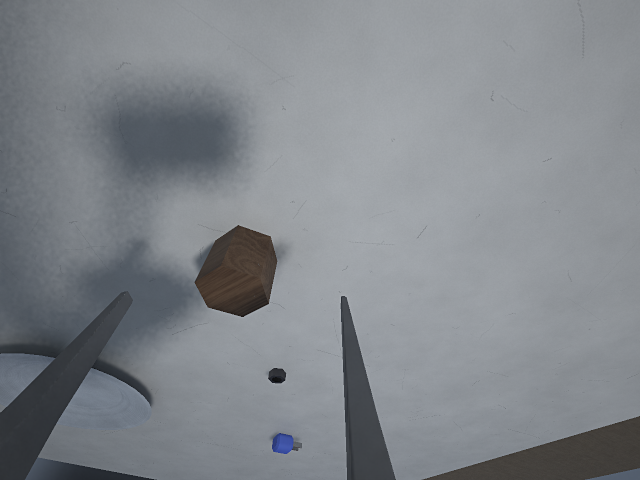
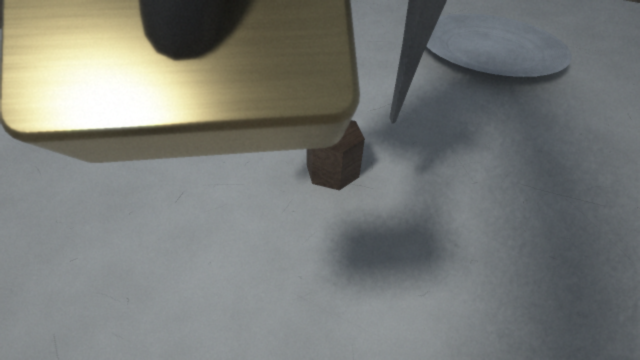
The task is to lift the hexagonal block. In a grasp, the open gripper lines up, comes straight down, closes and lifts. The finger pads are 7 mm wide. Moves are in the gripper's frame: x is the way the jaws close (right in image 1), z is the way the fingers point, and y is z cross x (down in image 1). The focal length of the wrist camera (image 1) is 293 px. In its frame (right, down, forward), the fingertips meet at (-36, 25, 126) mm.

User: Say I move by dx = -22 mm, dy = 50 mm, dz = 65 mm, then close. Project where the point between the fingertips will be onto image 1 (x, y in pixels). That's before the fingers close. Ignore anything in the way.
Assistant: (239, 273)

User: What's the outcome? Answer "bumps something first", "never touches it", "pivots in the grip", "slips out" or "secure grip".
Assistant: secure grip
